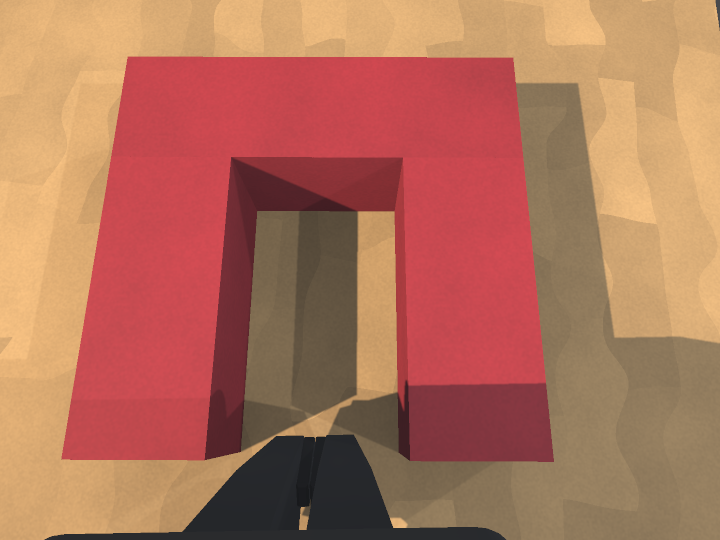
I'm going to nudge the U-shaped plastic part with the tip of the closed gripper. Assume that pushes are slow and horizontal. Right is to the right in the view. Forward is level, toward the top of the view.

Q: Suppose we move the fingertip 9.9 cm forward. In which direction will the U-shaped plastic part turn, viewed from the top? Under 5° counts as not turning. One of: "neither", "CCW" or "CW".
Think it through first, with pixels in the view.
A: The push goes from (315, 445) to (325, 67).
In the view, it goes mostly up.
The center of mass is at (320, 234). Projected to the push's height, it's at (321, 239).
The push's line passes through the center of mass.
Pushing up, through the center of mass, slides it with almost no turn.
Answer: neither

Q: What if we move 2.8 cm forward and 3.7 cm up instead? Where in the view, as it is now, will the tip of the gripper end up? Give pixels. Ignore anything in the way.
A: (300, 278)
